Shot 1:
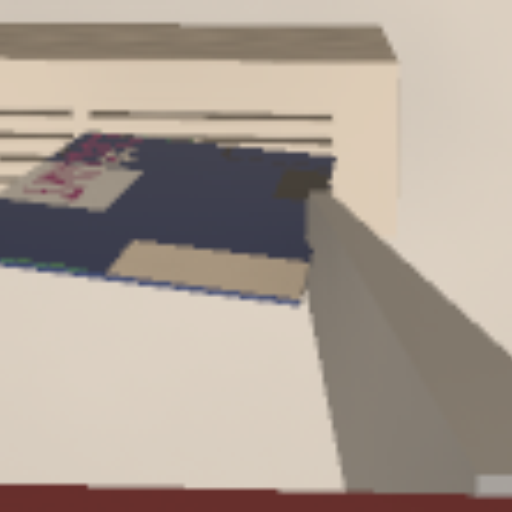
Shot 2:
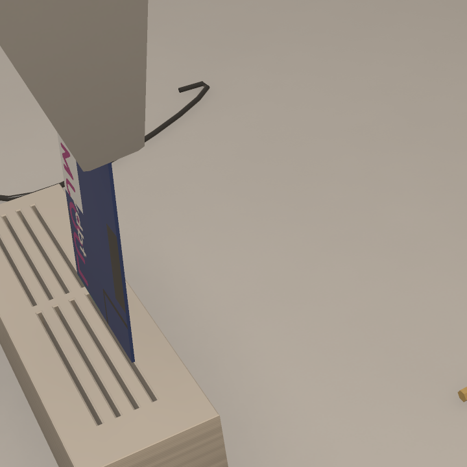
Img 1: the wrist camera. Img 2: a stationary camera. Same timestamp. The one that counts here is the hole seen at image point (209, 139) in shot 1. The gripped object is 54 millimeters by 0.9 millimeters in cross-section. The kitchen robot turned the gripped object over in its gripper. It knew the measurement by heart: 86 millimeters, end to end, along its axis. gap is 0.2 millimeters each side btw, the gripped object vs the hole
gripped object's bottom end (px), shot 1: (207, 145)
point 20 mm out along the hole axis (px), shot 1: (205, 171)
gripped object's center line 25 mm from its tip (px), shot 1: (185, 172)
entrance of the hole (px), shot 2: (102, 349)
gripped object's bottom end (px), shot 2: (104, 315)
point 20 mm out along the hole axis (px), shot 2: (89, 297)
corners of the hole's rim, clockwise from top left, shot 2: (70, 301), (74, 300), (137, 404), (133, 406)
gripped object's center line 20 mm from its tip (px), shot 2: (95, 253)
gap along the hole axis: 12.1 mm
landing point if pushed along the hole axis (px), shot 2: (111, 346)
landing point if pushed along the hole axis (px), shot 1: (209, 127)
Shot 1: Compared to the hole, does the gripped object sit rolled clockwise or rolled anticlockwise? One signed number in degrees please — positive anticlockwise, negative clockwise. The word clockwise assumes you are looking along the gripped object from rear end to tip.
-3
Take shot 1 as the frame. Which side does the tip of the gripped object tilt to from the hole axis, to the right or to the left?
right
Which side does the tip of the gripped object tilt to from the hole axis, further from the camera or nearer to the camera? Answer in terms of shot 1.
further
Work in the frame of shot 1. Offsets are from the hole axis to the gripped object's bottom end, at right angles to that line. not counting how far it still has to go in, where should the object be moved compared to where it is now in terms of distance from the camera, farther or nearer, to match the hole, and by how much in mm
farther, 2.9 mm
